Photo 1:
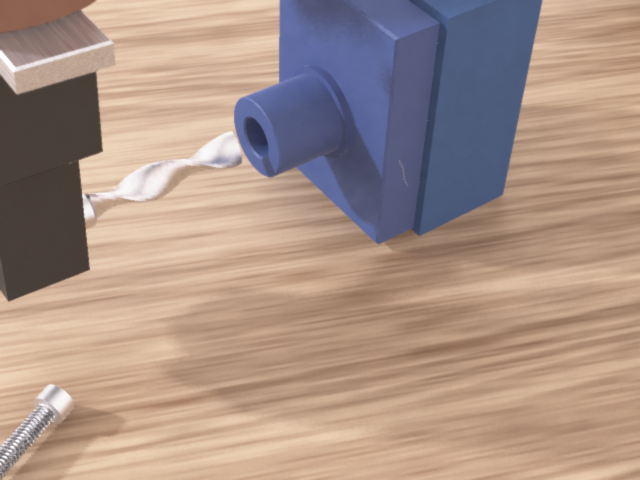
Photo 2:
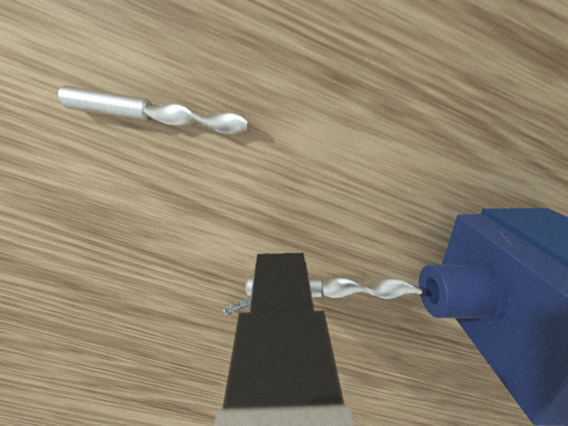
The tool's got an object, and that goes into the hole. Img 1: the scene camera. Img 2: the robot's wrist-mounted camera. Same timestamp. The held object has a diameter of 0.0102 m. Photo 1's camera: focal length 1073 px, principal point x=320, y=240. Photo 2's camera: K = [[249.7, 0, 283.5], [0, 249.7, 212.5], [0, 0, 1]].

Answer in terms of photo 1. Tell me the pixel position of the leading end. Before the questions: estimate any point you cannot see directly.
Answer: x=236, y=147
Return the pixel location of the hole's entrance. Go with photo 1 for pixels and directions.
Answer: x=255, y=138
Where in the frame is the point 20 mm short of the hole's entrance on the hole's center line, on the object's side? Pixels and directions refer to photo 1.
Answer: x=197, y=161
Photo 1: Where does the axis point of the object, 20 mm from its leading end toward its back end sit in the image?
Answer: x=176, y=172
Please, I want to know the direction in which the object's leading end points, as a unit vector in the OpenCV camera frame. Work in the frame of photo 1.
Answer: [0.82, -0.39, 0.42]
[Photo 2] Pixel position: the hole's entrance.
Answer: x=431, y=290
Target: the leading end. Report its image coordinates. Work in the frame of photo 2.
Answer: x=416, y=288
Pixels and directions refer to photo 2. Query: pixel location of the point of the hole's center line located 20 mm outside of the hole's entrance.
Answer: x=390, y=290
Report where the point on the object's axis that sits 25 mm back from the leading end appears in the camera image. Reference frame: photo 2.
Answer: x=366, y=287
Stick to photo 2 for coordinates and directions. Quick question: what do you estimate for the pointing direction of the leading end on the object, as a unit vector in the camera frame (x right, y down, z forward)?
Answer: [1.00, 0.01, -0.04]
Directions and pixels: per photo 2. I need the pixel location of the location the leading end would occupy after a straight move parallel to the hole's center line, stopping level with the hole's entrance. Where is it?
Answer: x=430, y=288
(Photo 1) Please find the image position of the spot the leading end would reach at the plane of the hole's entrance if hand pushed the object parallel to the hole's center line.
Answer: x=255, y=139
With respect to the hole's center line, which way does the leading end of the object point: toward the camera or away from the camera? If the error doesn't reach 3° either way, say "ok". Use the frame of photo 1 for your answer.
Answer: ok
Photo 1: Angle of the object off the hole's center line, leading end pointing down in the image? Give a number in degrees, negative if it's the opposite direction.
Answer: 0
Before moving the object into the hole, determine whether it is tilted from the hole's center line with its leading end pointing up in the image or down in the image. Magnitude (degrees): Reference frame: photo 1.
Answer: 0°
